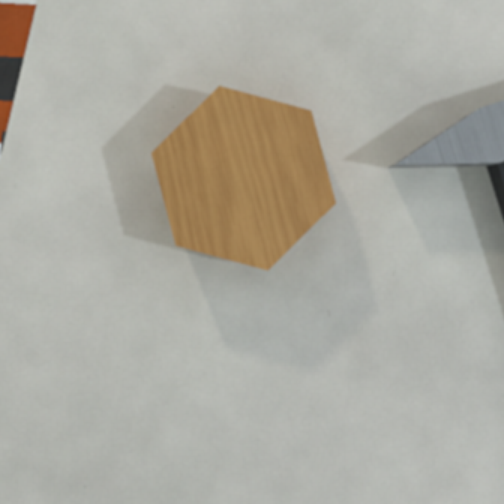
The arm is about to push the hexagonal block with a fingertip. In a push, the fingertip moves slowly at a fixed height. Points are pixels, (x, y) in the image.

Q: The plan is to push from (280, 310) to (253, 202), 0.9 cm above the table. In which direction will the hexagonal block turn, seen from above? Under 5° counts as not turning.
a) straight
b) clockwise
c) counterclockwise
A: a
